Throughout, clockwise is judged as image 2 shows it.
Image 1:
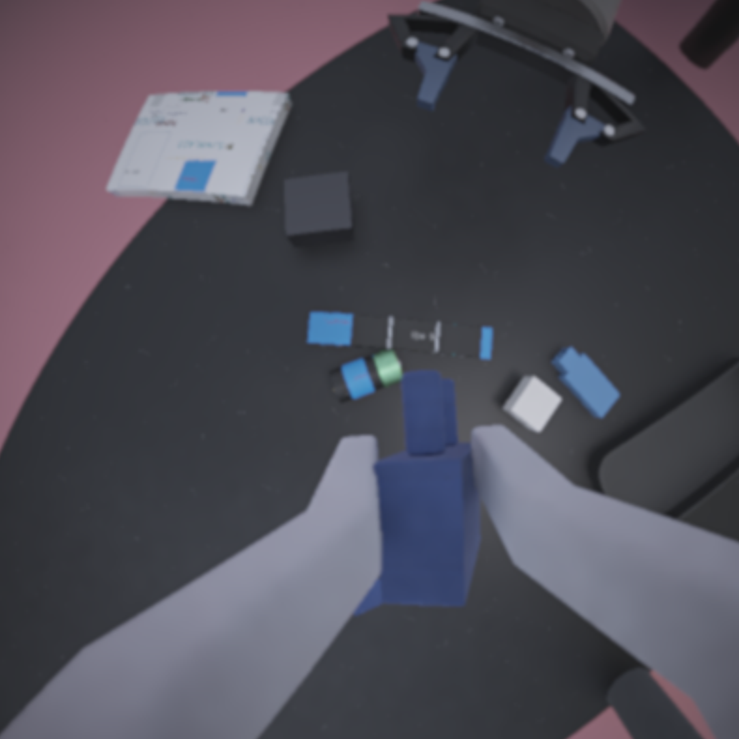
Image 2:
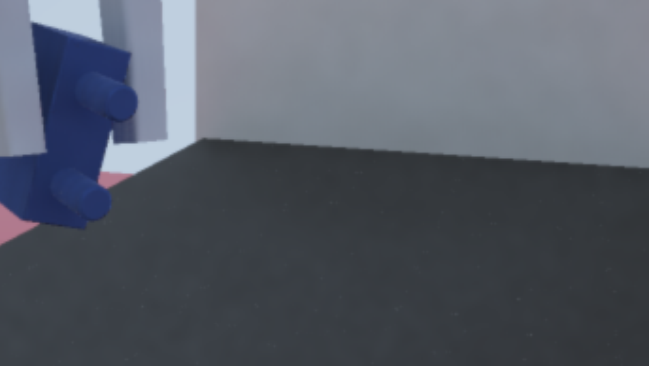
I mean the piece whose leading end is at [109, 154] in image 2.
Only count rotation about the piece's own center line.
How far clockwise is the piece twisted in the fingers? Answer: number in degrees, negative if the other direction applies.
16
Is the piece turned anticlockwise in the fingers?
No
